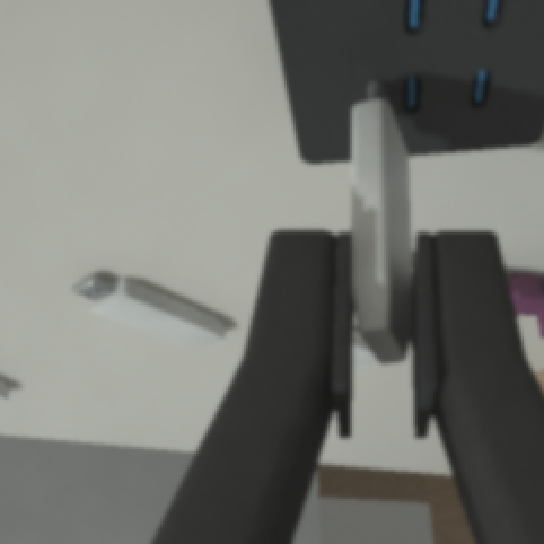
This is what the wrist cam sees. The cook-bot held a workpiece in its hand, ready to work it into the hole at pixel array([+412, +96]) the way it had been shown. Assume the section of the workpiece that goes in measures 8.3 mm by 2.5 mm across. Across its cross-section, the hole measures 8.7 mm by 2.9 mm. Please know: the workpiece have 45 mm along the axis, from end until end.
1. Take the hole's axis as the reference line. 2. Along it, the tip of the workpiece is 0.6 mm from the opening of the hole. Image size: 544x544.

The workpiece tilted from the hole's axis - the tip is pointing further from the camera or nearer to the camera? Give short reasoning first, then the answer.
Tip at (381, 99)
30 mm back along its center line: (382, 254)
If it were straight, that would be at (399, 266)
The difference has a component of 12.0 px nearer to the camera
At about 3.44 px/mm, that's 12.0 / 3.44 = 3.5 mm
Its tail end leans asin(3.5 / 30) = 7° that way, so its tip points further from the camera
=> Further

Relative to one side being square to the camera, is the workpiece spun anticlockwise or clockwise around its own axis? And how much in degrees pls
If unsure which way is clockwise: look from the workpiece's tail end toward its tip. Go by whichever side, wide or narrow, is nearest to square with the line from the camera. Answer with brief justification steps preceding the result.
Across its tip, its midline runs from (374, 101) to (389, 98)
Square to the camera, that would run from (373, 99) to (389, 99)
So it's rolled about 16° anticlockwise
=> 16 degrees anticlockwise

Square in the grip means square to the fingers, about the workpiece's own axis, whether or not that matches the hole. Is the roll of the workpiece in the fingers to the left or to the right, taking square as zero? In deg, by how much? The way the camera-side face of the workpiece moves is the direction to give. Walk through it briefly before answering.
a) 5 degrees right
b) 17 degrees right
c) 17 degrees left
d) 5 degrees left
Across its tip, its midline runs from (374, 101) to (389, 98)
Square in the fingers, that would run from (373, 99) to (389, 99)
So it's rolled about 17° to the left
=> c

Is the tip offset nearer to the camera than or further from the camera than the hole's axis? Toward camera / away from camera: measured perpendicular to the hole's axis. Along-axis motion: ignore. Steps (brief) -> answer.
Tip at (381, 99), hole at (412, 96)
Gap along the axis ≈ 0.6 mm
Pushed straight in, it lands at (381, 96)
Its miss has a component of 3.8 px nearer to the camera
Scale that way ≈ 4.34 px/mm
Offset = 3.8 / 4.34 = 0.9 mm
=> Nearer

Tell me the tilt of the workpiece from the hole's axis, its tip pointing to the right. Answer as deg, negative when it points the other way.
4

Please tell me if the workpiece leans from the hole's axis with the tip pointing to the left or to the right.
Right

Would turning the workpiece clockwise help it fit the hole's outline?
Yes.

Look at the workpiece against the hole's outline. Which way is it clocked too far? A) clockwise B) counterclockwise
B
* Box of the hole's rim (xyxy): [402, 76, 421, 114]
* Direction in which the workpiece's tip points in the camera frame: [0.00, -0.88, 0.48]
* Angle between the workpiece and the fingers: 0 degrees
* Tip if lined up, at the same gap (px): (412, 99)
